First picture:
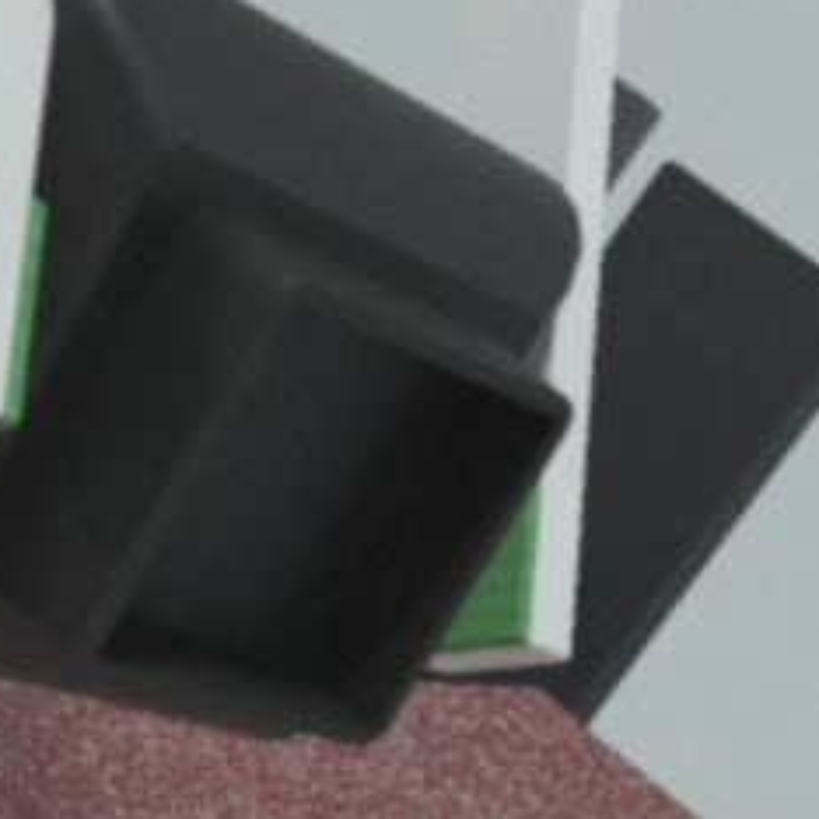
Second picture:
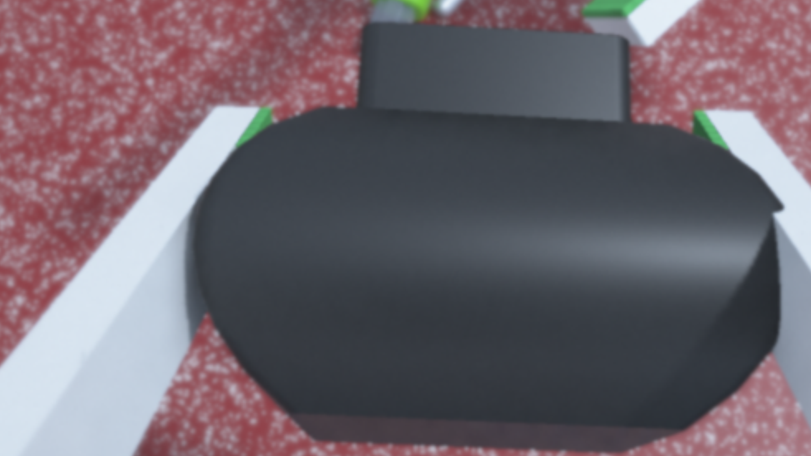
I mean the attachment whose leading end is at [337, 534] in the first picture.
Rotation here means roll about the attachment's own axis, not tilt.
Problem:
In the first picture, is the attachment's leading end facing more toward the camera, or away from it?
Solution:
Toward

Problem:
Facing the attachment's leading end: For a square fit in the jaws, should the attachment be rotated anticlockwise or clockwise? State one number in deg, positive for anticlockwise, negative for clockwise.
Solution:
-4

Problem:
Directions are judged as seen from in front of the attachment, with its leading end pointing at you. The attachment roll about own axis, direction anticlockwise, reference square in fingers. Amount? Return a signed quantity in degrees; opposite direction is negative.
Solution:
4
